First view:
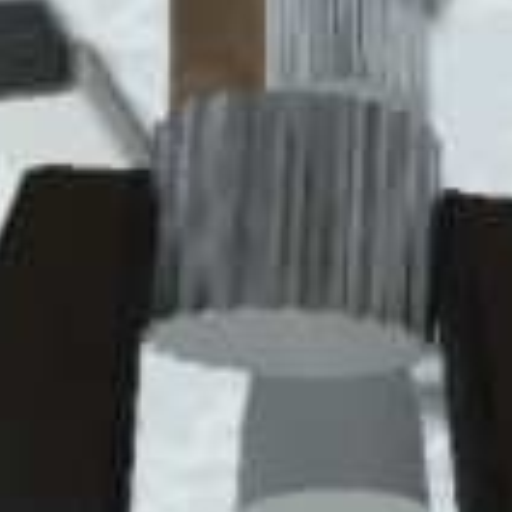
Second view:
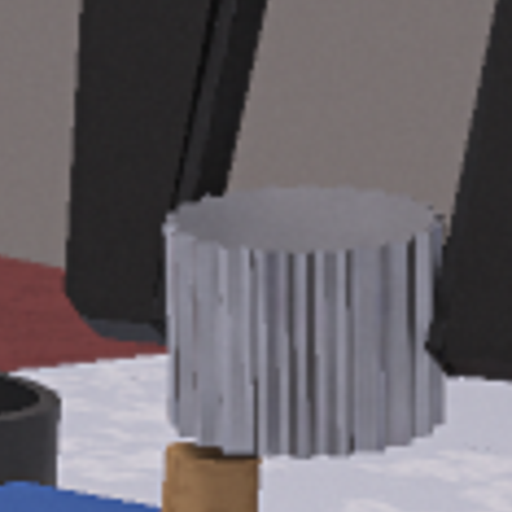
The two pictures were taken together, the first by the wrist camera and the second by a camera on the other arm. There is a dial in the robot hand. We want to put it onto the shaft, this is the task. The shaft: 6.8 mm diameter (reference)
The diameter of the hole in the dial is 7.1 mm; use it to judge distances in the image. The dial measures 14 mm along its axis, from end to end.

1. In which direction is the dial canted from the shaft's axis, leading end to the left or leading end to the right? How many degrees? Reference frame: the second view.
Right, 5°

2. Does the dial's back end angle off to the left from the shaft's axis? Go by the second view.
Yes

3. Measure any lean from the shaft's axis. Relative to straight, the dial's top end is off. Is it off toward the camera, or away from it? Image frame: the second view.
toward

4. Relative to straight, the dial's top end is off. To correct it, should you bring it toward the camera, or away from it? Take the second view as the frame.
away

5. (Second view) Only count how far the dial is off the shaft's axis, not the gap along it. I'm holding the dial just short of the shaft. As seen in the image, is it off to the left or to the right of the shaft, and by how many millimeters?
To the right, 6.4 mm

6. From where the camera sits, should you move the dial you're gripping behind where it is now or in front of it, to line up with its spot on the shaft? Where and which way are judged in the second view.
In front

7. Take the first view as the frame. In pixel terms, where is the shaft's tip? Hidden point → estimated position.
(216, 126)

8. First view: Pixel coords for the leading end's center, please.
(299, 138)

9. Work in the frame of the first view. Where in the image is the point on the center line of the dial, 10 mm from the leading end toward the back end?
(291, 280)

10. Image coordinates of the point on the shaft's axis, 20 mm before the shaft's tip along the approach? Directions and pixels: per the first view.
(214, 397)

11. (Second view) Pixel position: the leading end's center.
(307, 418)

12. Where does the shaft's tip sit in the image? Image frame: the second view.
(213, 451)

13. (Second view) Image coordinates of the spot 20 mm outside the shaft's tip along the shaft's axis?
(235, 166)

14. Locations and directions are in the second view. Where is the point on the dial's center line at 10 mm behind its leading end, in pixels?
(305, 280)

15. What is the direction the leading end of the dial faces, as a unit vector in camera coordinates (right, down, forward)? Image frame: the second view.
[0.00, 0.93, 0.38]

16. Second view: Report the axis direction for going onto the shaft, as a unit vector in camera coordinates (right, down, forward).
[-0.09, 0.96, 0.27]

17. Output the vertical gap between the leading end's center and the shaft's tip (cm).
0.26 cm

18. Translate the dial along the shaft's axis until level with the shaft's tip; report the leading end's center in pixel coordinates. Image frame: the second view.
(304, 454)

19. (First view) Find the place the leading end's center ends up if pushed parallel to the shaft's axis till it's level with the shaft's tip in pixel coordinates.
(298, 104)

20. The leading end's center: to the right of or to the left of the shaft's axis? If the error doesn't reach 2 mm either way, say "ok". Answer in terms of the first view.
Right
